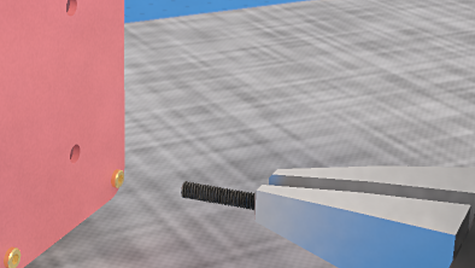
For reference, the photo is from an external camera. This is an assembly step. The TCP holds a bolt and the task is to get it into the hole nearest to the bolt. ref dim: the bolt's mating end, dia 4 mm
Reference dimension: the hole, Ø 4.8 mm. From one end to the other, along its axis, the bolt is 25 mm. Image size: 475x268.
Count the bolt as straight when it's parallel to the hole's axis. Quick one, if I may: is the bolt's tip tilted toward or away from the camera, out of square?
Toward

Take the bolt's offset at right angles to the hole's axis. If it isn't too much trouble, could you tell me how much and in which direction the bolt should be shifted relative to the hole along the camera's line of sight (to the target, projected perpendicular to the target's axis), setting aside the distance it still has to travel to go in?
4.3 mm away from the camera

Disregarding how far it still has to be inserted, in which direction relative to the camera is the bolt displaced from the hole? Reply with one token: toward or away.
toward

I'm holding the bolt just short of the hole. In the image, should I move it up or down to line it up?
up

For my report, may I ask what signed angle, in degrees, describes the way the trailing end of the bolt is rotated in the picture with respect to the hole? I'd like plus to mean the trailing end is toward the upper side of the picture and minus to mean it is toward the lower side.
+3°
